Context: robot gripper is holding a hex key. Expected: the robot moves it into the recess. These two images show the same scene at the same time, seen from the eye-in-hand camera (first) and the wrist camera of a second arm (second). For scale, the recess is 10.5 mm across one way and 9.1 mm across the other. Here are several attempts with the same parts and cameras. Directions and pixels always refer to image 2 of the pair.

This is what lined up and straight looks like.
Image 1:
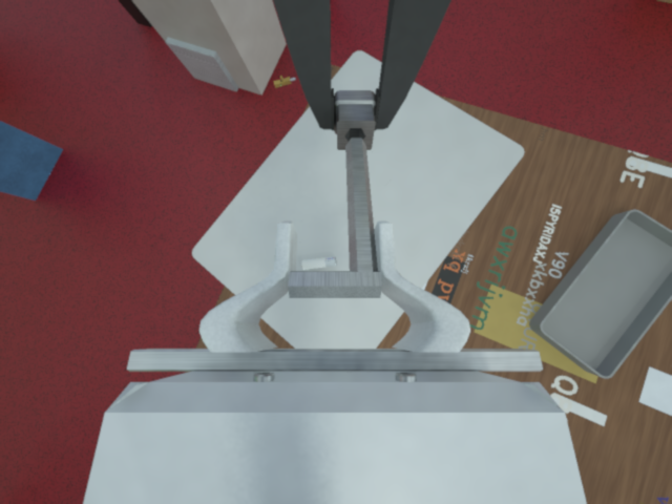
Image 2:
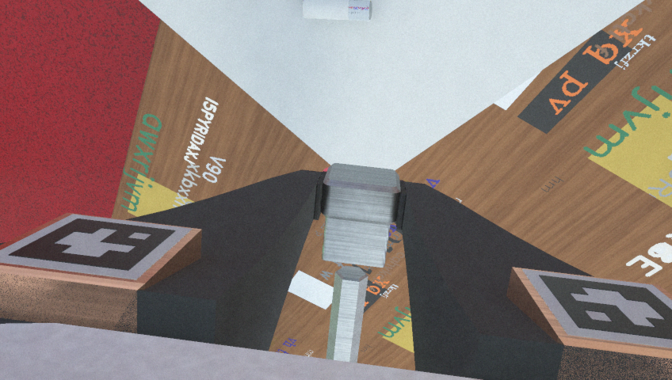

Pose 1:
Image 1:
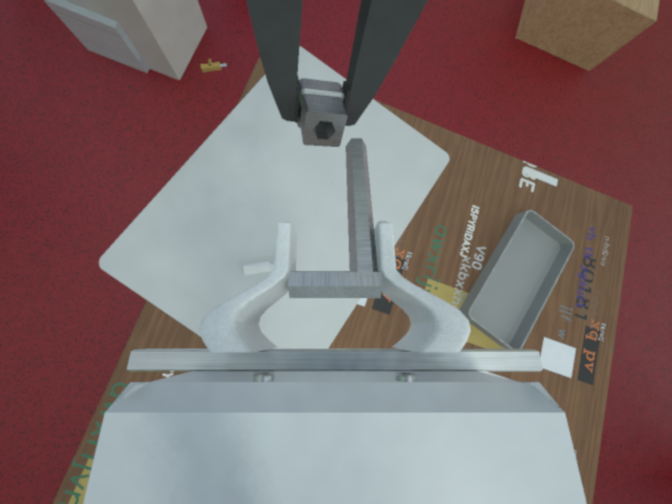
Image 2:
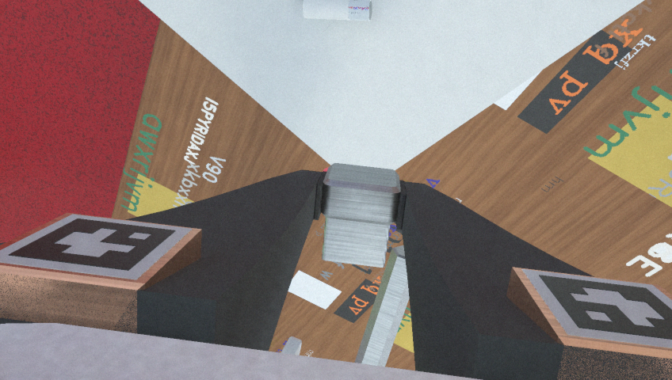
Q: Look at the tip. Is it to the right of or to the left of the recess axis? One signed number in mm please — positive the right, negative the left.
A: 16
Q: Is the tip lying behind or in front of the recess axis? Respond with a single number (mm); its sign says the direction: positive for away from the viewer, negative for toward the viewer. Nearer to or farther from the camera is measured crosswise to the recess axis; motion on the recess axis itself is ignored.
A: 7
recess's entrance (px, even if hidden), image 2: (354,251)

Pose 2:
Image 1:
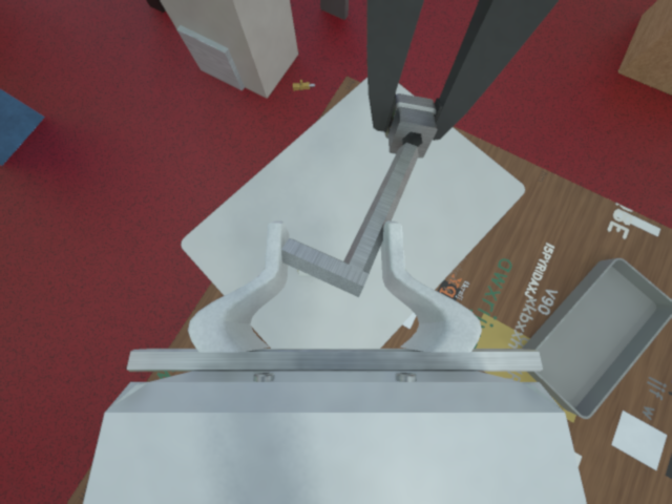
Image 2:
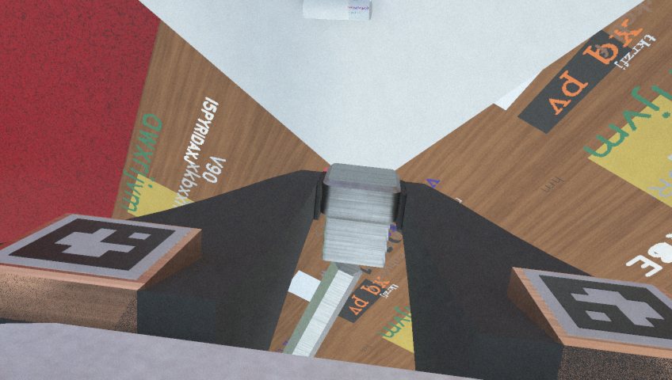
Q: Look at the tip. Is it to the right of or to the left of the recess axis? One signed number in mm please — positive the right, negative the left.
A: -1
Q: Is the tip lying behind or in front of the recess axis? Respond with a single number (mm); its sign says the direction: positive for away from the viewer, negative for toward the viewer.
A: 2
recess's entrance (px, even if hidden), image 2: (354,251)

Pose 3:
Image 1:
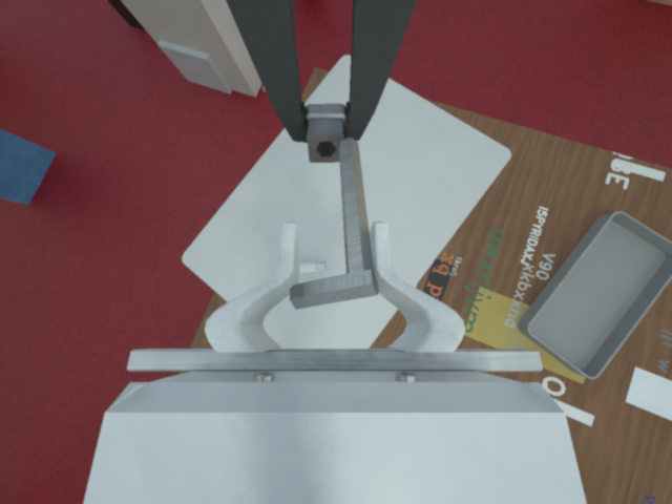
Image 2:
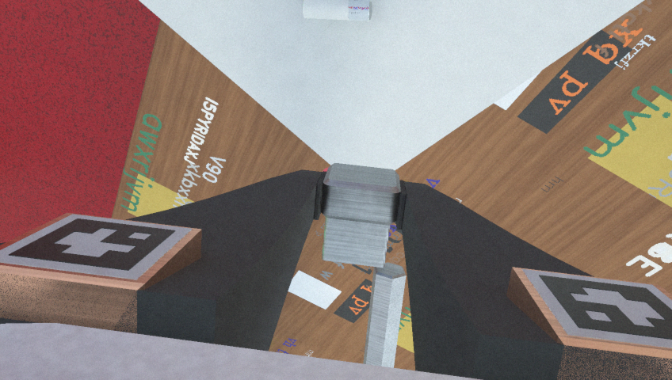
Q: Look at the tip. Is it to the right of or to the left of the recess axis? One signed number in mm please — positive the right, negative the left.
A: 11
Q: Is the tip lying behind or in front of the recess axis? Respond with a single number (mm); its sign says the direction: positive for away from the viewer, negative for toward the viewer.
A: -3
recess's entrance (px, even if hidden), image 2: (354,251)
